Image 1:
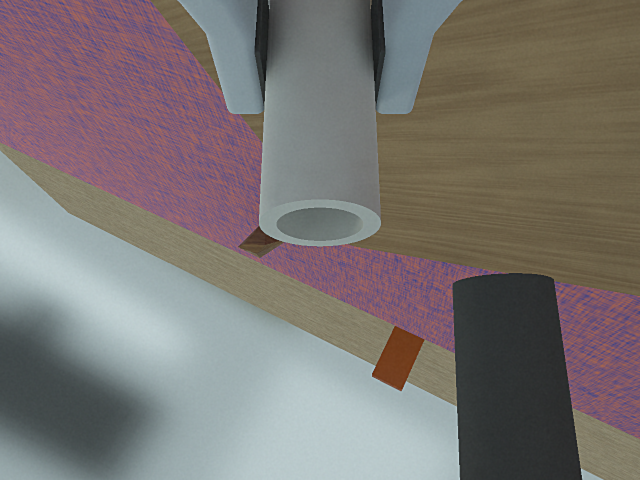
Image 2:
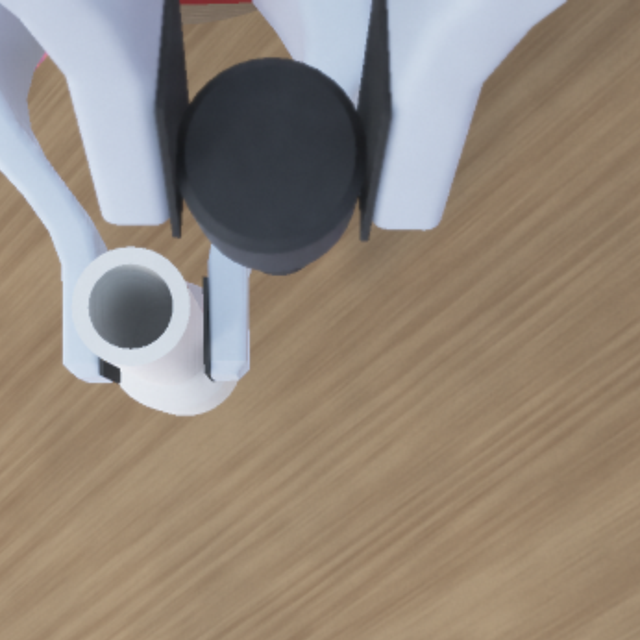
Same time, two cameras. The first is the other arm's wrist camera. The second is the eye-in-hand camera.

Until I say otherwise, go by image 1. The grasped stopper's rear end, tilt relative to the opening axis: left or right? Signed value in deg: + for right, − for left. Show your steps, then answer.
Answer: Tip at (501,283)
10 mm back along its center line: (509,376)
If it were straight, that would be at (514,375)
The difference has a component of 3.3 px left
At about 9.94 px/mm, that's 3.3 / 9.94 = 0.3 mm
Its rear end leans asin(0.3 / 10) = 2° that way, so its tip points right
Answer: -2
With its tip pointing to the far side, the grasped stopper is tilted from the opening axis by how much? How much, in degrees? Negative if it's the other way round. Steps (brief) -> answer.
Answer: If it were straight, the grasped stopper would be seen about 76° from end-on
It's seen about 79° from end-on
Its rear end leans 79 - 76 = 3° to the far side, so its tip points to the near side
Answer: -3
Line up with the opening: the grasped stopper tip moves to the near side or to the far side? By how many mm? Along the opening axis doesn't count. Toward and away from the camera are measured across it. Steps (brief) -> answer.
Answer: Image 1: tip at (501,283), opening at (320,225)
Image 2: tip at (279,232), opening at (130,306)
Let g be the gap along the axis, d the offset away from image 1's camera, and s the offset to the right in image 1
s ≈ 21.3 mm
In image 1 it looks 6.5 mm out along the axis: 0.92 g + 0.37 d - 0.07 s = 6.5
In image 2 it looks -7.0 mm out along the axis: 0.23 g - 0.79 d - 0.56 s = -7.0
Solving: g = 10.0 mm, d = -3.3 mm
Answer: 3.3 mm to the far side
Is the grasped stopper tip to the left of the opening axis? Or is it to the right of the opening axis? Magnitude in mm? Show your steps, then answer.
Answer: Tip at (501,283), opening at (320,225)
Gap along the axis ≈ 10.0 mm
Pushed straight in, it lands at (490,202)
Its miss has a component of 171.0 px right
Scale that way ≈ 8.01 px/mm
Offset = 171.0 / 8.01 = 21.3 mm
Answer: 21.3 mm right
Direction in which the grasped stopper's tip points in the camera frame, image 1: [0.02, -0.96, 0.28]
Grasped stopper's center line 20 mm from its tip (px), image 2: (275,199)
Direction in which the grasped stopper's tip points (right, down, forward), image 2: [0.05, -0.07, 1.00]
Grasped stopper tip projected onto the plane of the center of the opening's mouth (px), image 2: (279,250)
